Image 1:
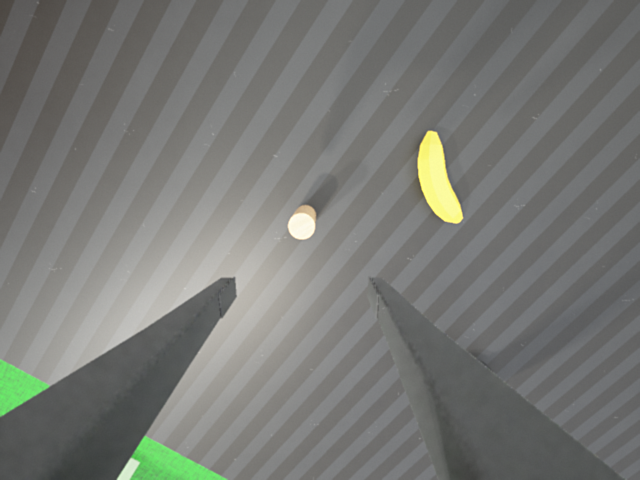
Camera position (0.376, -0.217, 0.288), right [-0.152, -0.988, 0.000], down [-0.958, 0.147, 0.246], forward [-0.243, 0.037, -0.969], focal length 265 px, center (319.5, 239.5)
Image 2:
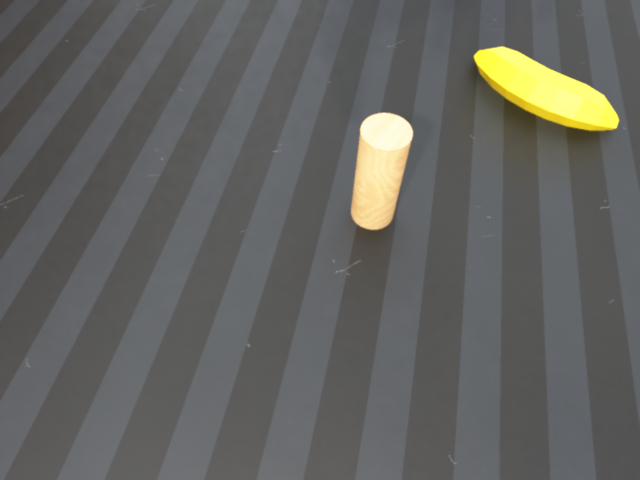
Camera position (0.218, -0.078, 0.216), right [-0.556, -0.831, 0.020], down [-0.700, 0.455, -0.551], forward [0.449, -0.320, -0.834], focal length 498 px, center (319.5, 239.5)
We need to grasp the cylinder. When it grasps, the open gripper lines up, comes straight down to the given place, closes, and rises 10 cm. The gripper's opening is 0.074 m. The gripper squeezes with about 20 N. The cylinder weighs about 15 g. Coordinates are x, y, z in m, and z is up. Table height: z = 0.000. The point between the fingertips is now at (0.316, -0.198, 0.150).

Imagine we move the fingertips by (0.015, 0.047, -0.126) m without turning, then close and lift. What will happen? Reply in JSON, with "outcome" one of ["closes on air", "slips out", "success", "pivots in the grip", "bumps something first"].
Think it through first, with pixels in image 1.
Open fingertips: (225, 228) and (298, 228)
Their height above the table: 0.024 m
Way in: a finger hits the cylinder at (296, 237).
Answer: {"outcome": "bumps something first"}
